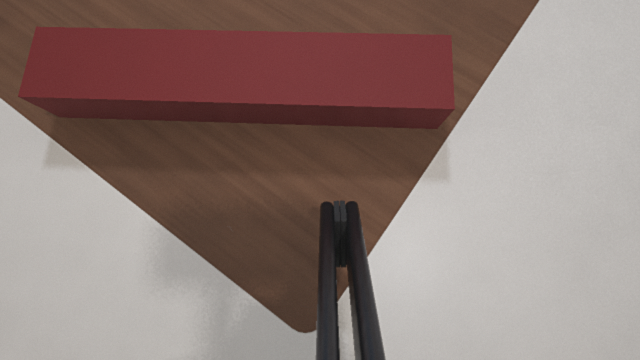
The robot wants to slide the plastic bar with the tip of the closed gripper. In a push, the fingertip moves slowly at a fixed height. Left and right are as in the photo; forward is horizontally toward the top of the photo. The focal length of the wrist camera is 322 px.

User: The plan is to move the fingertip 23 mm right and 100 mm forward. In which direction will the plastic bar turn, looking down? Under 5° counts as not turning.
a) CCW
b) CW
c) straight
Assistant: a

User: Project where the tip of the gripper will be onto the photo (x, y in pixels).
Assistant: (382, 19)

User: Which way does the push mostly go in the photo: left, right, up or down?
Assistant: up
